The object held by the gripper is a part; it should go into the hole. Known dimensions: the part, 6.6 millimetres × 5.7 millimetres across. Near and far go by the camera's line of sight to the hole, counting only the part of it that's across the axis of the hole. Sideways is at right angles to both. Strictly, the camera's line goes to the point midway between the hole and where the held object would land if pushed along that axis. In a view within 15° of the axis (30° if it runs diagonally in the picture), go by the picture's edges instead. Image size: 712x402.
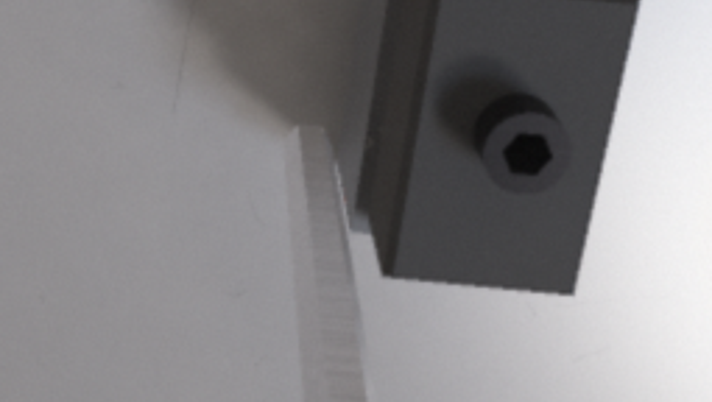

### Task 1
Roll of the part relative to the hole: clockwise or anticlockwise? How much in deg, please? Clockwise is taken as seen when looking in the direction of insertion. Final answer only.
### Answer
0.0°
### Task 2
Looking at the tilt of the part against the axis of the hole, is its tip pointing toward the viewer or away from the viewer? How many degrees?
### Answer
0.7° away
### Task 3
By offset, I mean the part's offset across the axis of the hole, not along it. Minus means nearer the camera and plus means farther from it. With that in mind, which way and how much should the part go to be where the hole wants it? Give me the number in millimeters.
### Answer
+13.1 mm
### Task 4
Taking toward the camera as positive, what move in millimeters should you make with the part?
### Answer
-13.1 mm
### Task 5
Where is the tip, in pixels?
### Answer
(307, 144)
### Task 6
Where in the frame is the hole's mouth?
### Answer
(527, 154)
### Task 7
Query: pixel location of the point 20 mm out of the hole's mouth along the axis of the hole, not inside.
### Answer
(565, 222)
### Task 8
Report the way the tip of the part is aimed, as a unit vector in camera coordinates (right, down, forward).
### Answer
[0.03, -0.31, 0.95]
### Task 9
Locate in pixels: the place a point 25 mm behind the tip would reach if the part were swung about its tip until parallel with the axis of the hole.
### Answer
(320, 232)
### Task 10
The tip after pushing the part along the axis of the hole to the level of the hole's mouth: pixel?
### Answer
(305, 135)
